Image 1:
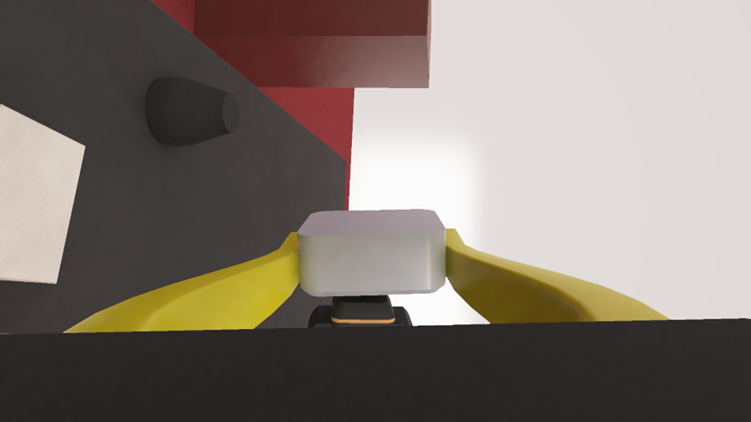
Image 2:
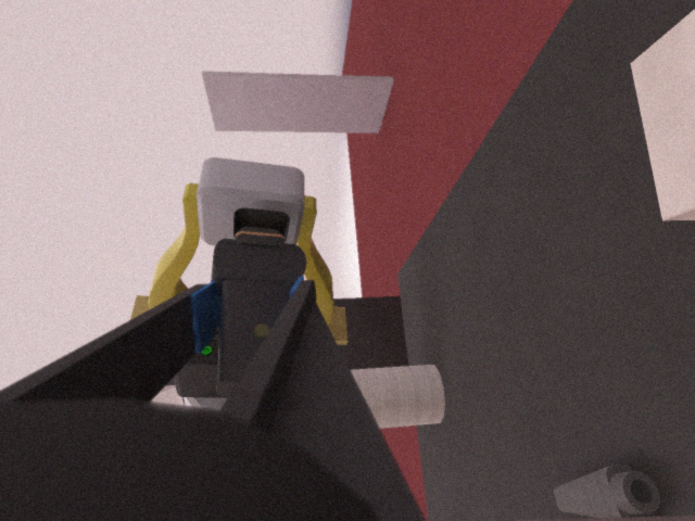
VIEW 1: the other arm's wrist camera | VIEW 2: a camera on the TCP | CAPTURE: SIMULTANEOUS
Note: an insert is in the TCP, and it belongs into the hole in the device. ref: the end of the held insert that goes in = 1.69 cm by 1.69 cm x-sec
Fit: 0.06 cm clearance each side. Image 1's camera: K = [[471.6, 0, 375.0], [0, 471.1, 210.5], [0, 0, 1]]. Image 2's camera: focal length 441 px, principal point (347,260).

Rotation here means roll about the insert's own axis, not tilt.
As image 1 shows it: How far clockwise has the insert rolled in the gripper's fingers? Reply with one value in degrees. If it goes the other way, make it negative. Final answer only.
-19.1

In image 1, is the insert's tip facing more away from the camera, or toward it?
toward
